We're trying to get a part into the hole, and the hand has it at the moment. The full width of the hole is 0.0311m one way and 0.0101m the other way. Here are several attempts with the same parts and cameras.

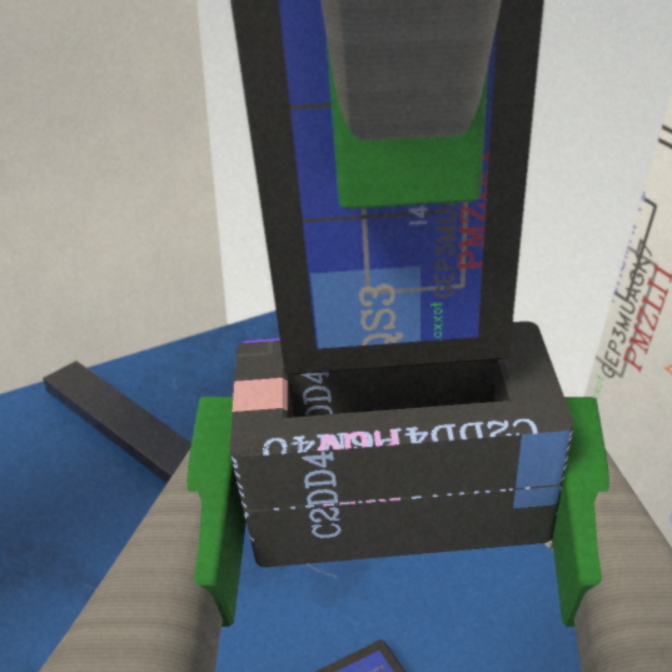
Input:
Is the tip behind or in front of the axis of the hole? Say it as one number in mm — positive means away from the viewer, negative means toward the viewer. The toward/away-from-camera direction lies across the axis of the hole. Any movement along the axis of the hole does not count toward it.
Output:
0.0

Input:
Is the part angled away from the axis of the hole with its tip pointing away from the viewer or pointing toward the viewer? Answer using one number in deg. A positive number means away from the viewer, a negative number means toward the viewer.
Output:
0

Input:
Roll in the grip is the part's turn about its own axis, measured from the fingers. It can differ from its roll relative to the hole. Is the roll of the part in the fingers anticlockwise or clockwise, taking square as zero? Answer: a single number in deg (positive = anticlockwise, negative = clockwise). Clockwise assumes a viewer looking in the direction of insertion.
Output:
0

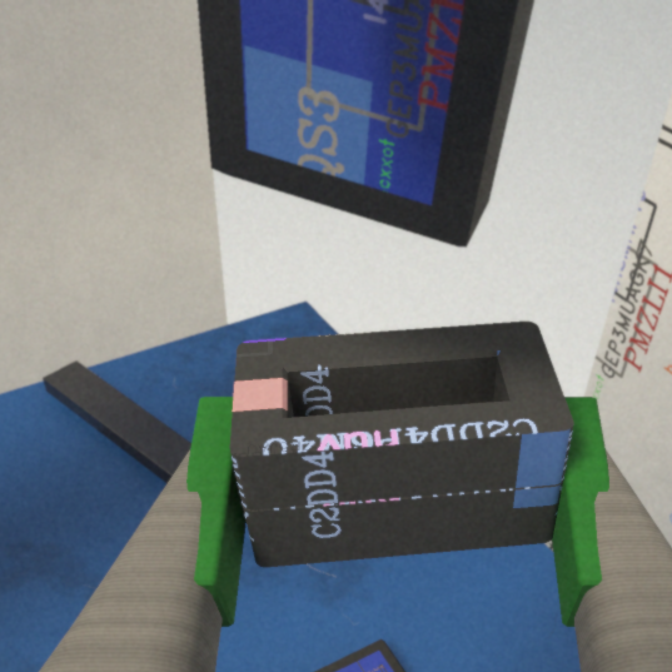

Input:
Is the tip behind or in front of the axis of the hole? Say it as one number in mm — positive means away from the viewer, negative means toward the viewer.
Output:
-3.2

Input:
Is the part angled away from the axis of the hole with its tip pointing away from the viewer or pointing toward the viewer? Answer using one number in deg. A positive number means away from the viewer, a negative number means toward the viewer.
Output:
8

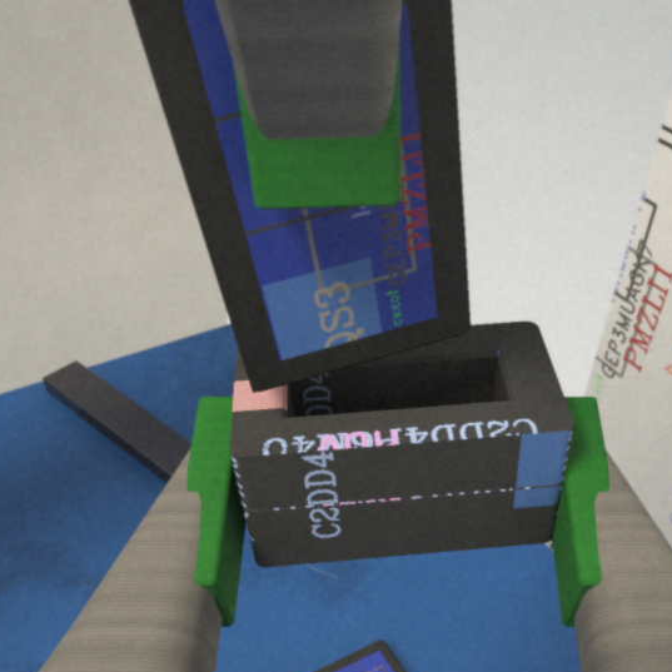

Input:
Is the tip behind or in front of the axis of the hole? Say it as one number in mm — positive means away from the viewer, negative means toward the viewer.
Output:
-0.7

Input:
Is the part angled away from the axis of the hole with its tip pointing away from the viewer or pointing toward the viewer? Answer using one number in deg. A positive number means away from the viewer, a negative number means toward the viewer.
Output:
1

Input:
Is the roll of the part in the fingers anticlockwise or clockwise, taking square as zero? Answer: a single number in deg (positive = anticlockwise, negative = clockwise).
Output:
15

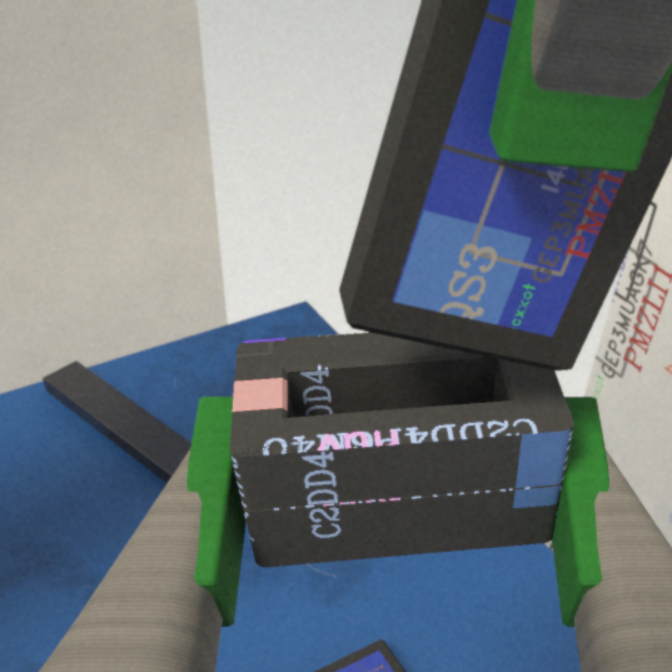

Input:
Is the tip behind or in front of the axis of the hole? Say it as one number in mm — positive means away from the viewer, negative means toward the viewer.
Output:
-5.3

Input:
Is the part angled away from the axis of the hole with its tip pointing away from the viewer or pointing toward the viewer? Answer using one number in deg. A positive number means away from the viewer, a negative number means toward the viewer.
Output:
-12

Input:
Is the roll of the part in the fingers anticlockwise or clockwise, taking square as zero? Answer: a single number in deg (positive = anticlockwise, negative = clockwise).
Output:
1

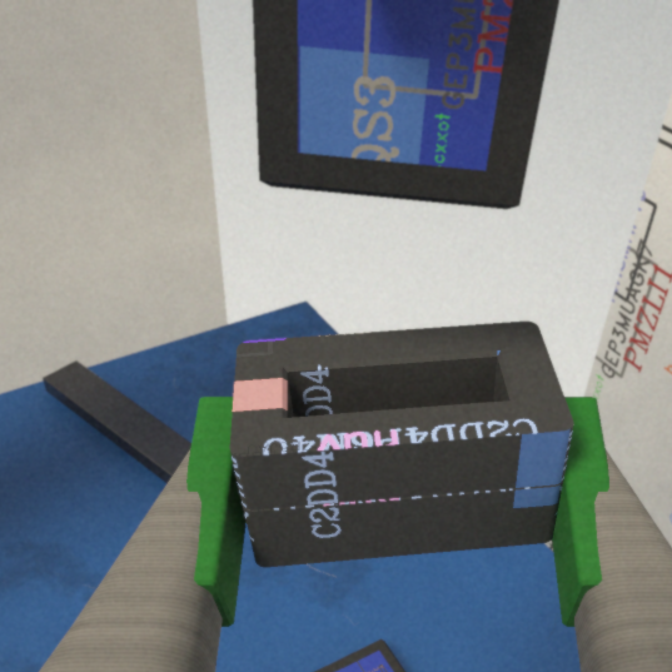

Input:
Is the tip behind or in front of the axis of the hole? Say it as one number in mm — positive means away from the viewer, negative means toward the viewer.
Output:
2.1

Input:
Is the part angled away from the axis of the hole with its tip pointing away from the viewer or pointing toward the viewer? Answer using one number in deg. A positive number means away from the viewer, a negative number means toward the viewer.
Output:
-1

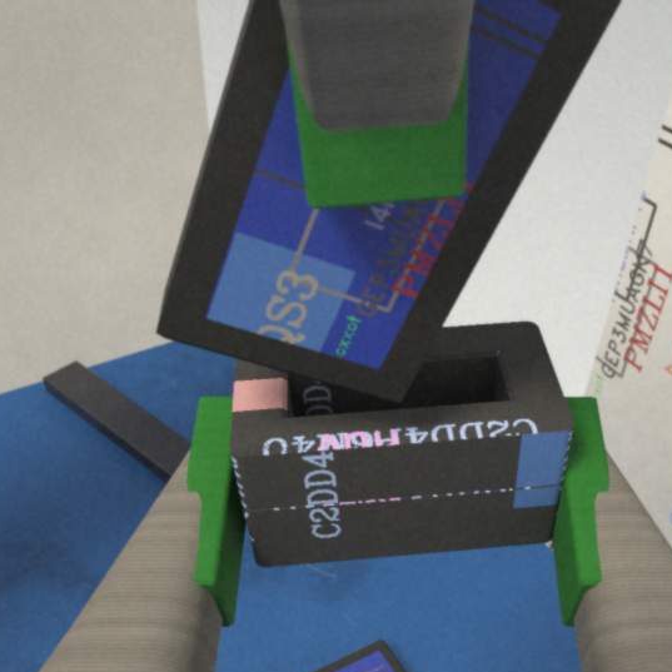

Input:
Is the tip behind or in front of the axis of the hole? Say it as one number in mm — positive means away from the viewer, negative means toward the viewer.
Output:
-9.0

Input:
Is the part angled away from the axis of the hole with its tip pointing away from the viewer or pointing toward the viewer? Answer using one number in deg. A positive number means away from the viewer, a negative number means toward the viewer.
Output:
-2

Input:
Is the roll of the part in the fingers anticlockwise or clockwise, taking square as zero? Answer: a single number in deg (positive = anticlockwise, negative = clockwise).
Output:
0

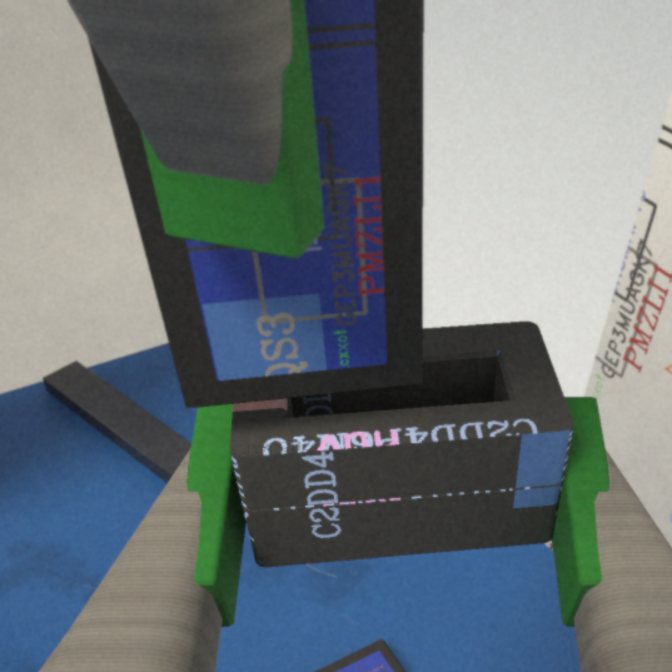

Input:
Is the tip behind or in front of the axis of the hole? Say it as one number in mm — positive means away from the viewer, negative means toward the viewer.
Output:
-5.5

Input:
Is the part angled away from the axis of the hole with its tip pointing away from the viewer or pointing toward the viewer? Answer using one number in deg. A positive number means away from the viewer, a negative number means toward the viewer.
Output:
0

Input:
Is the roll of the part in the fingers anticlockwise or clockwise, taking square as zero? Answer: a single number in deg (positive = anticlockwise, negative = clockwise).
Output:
27

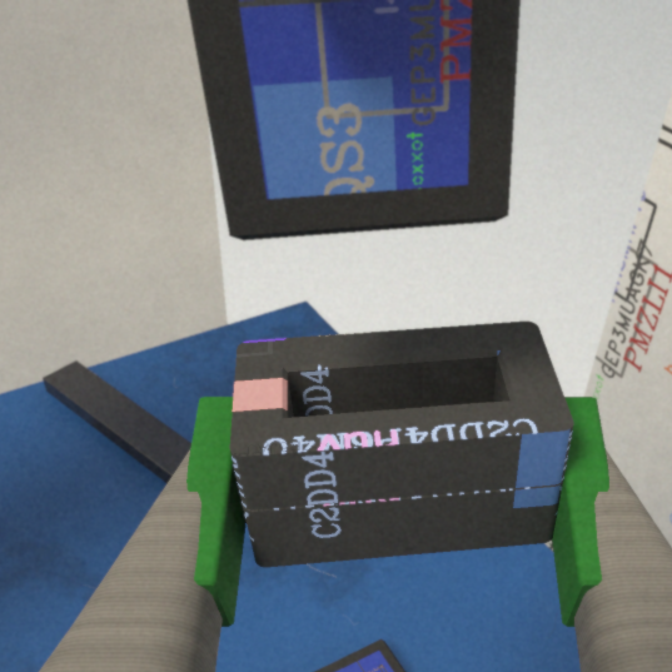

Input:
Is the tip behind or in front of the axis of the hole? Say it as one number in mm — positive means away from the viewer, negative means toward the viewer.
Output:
-6.1

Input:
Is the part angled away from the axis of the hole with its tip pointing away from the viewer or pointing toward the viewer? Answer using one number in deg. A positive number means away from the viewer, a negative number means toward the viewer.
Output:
-4
